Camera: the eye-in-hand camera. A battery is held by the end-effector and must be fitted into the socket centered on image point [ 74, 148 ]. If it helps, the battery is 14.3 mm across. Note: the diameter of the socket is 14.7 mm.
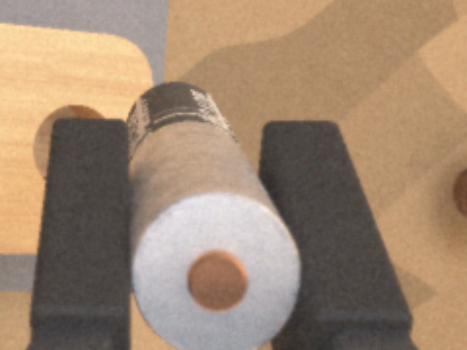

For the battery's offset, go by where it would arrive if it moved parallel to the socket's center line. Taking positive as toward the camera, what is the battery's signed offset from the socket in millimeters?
-5.1 mm
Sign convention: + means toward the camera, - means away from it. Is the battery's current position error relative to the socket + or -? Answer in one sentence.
The error is -.
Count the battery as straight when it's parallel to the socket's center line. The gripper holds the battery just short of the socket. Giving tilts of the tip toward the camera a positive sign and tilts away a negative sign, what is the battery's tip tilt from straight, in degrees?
-15.8°
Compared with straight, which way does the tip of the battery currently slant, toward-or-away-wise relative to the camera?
Away from the camera
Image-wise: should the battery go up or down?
Down
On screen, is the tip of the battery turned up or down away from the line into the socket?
up
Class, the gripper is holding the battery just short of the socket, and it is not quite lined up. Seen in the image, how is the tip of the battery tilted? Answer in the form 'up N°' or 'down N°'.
up 13.9°
